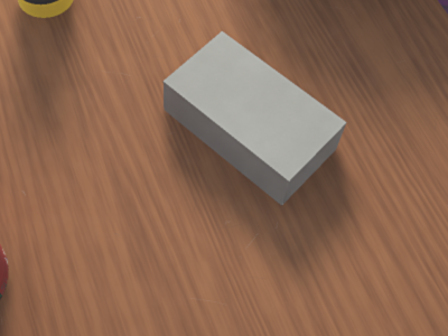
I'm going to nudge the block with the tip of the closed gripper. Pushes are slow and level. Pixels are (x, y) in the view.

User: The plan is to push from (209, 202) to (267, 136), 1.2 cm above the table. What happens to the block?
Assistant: It slides, and turns counterclockwise by about 30° (seen from above).
